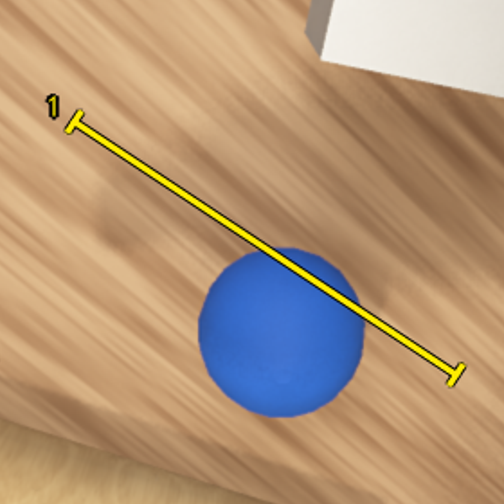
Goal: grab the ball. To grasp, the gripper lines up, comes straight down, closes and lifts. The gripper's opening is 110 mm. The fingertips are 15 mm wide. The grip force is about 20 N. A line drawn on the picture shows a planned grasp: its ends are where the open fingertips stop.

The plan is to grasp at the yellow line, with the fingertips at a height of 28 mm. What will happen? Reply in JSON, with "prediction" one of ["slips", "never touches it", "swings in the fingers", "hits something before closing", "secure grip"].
{"prediction": "slips"}
